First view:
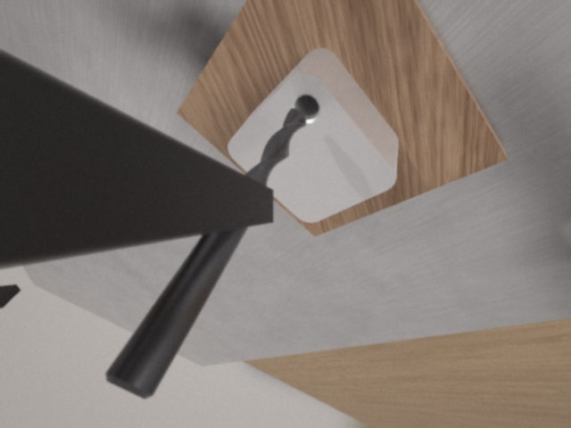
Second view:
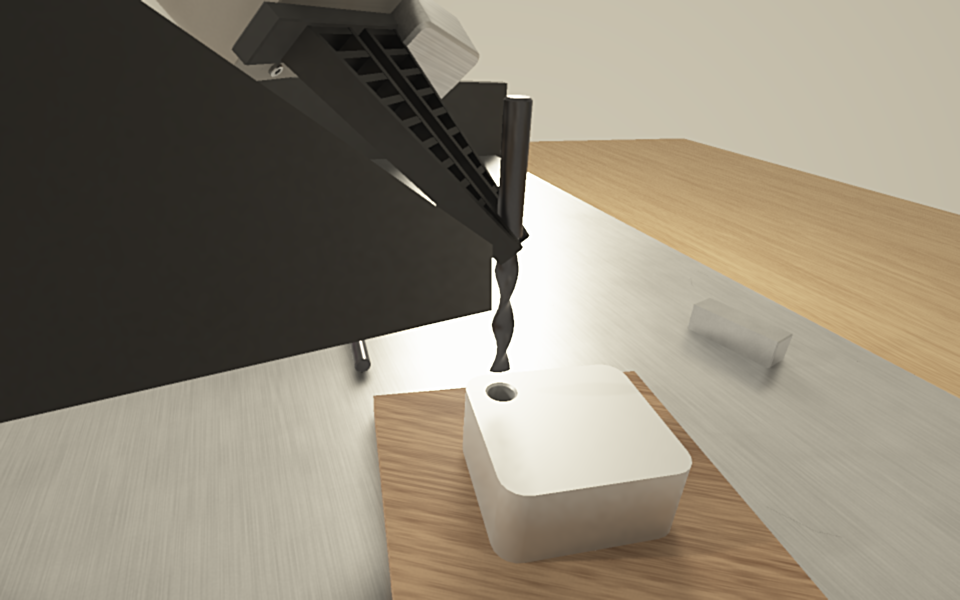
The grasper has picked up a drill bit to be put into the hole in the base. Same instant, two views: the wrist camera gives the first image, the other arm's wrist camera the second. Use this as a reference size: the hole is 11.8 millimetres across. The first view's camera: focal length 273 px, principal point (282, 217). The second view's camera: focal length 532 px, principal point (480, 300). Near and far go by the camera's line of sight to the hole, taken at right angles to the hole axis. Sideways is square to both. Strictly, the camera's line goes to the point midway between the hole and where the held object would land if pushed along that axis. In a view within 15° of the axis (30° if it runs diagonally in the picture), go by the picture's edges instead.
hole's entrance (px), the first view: (306, 108)
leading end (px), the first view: (298, 117)
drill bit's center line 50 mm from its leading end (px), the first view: (252, 190)
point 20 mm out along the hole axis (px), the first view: (293, 131)
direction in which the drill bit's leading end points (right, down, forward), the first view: [0.33, -0.70, 0.64]
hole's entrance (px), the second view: (501, 391)
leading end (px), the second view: (499, 369)
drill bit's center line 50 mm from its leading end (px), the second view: (507, 259)
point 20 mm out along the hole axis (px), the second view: (505, 352)
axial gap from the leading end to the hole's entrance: 10.9 mm
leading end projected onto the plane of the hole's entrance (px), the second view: (497, 391)
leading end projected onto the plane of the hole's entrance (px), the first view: (304, 105)
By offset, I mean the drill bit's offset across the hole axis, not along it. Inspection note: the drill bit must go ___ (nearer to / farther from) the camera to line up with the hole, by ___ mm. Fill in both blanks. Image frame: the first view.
Farther from, 1.1 mm
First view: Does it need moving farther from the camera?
Yes.
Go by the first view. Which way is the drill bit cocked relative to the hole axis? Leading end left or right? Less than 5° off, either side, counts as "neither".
neither
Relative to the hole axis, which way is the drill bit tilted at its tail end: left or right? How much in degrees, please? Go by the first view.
left, 2°
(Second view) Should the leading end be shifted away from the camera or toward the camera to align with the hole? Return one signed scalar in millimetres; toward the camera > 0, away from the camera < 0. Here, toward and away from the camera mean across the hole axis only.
0.2
